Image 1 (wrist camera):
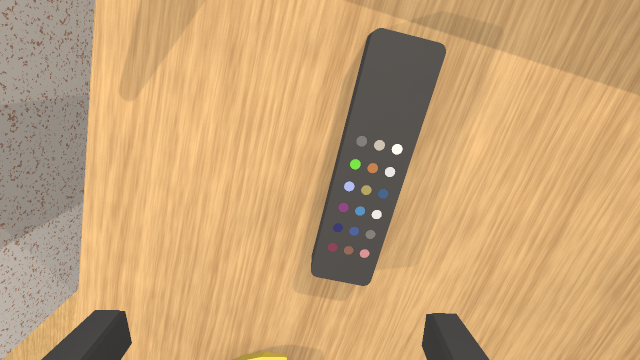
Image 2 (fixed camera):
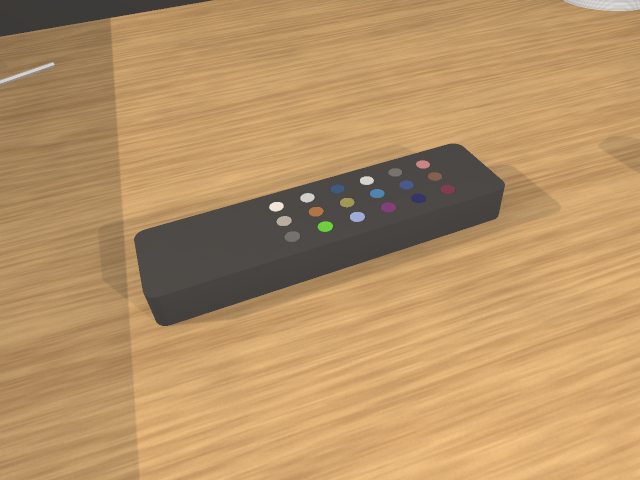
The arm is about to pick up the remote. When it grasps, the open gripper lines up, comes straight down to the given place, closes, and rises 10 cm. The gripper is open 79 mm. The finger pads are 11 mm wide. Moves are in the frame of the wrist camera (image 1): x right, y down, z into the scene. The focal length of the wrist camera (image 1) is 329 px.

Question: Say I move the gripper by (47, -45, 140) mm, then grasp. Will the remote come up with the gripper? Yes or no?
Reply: Yes

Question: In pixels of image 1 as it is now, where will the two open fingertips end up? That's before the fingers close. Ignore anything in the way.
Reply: (314, 171) and (427, 172)
